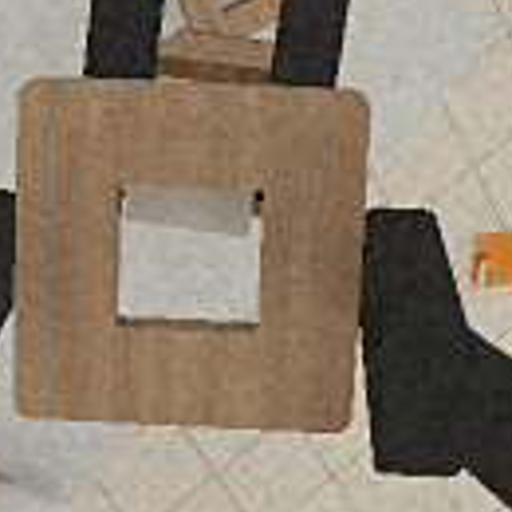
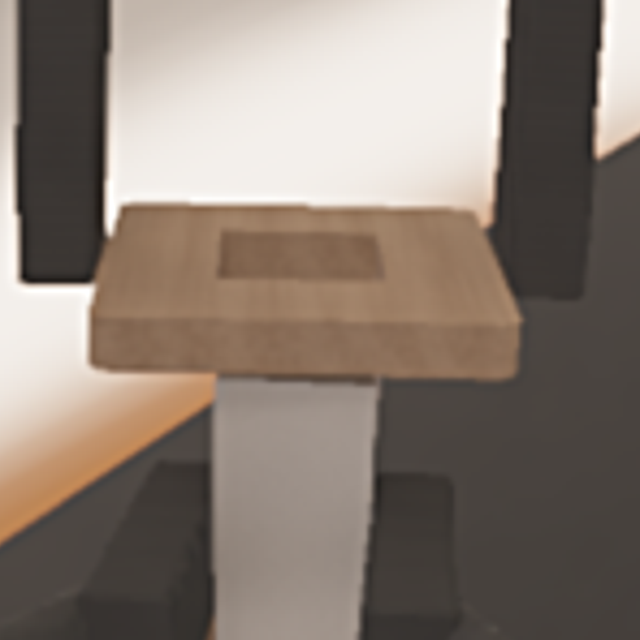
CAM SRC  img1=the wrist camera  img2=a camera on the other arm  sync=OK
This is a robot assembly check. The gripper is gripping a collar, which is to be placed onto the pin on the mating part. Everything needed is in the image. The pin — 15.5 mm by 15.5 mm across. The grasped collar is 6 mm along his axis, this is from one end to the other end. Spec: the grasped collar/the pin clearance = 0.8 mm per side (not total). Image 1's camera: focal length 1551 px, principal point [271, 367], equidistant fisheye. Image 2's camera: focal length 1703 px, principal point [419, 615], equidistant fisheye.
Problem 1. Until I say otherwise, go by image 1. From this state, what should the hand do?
Roll the collar 5 degrees clockwise, as seen from its back end. Shift the collar 10 mm up in the image. Then slide it straight on.
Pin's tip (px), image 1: [193, 166]
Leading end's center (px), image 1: [190, 250]
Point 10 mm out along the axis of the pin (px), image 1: [188, 177]
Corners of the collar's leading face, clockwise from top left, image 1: [25, 75], [369, 90], [349, 420], [21, 404]
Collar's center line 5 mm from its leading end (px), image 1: [187, 258]
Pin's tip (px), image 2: [300, 353]
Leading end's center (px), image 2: [298, 305]
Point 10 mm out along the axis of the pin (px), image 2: [303, 259]
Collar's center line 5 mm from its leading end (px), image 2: [300, 260]
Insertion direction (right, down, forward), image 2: [-0.05, 0.86, 0.50]
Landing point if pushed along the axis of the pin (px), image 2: [298, 318]
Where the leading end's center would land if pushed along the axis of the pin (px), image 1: [190, 248]
